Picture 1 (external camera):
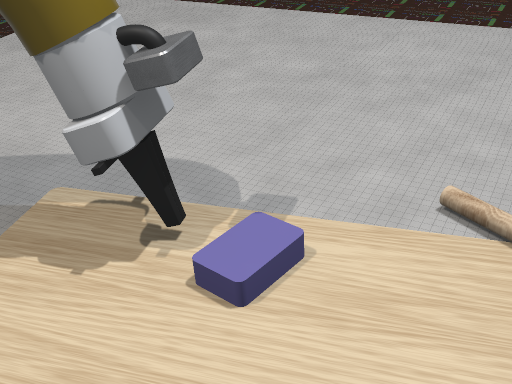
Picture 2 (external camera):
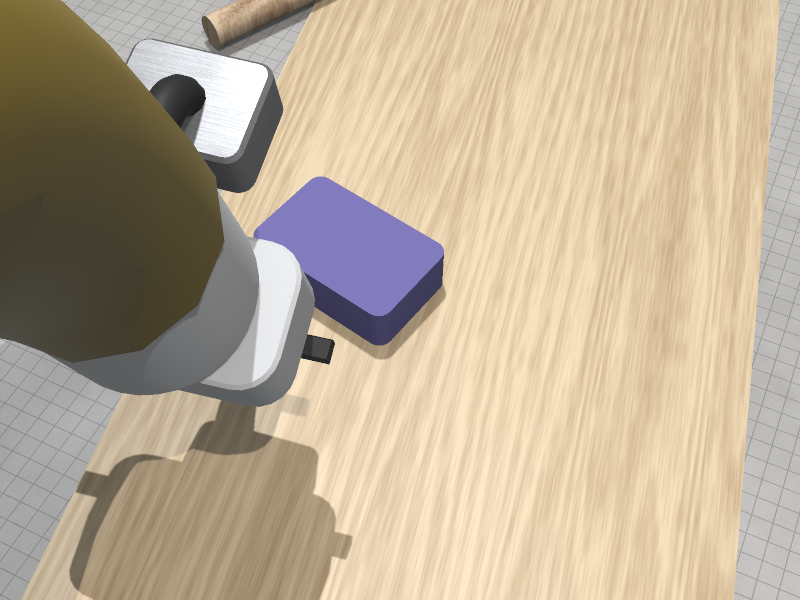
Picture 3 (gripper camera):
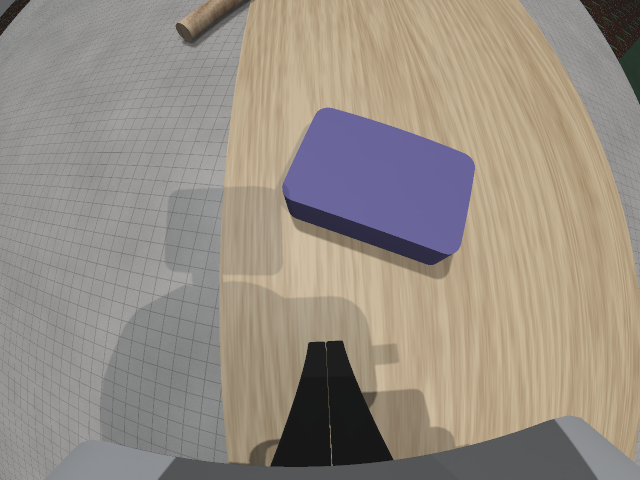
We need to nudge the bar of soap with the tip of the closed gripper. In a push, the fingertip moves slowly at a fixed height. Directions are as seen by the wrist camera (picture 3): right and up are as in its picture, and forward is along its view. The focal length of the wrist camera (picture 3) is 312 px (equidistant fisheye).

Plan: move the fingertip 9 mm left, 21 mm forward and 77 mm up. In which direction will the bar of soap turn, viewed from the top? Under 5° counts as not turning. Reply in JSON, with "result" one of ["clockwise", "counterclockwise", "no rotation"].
{"result": "clockwise"}

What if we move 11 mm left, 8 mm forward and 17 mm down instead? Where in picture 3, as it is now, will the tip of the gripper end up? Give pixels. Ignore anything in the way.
(301, 383)
